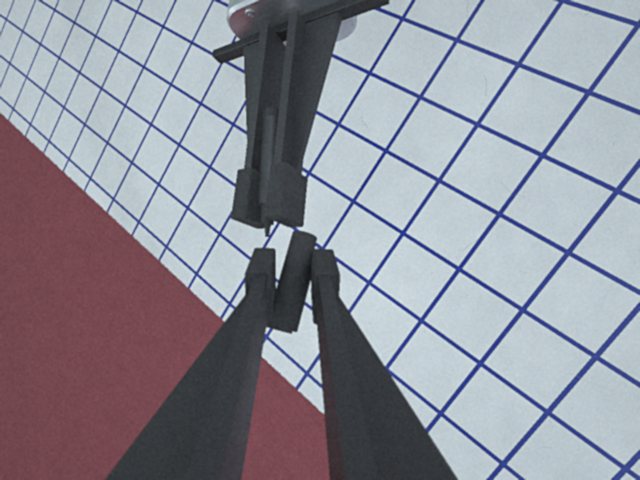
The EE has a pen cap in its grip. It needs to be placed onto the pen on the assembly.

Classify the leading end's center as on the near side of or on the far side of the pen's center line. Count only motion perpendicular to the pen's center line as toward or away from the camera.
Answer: Near side
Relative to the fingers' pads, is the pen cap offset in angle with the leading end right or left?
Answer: Right
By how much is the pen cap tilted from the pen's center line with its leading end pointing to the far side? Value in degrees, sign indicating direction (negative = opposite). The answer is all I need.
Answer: 0.3
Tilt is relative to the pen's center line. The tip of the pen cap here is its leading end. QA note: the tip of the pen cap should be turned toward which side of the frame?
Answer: Left
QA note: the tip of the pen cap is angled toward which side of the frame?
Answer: Right
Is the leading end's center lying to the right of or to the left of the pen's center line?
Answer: Right
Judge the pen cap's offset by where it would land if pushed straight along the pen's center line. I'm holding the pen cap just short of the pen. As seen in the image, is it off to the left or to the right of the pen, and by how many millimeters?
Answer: To the right, 18.7 mm
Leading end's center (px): (305, 234)
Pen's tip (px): (267, 236)
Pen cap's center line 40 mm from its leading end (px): (281, 318)
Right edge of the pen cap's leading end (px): (317, 238)
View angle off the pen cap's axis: 75.2°
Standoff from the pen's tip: 1.6 mm
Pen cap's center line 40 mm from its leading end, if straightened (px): (303, 321)
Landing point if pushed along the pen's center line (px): (305, 231)
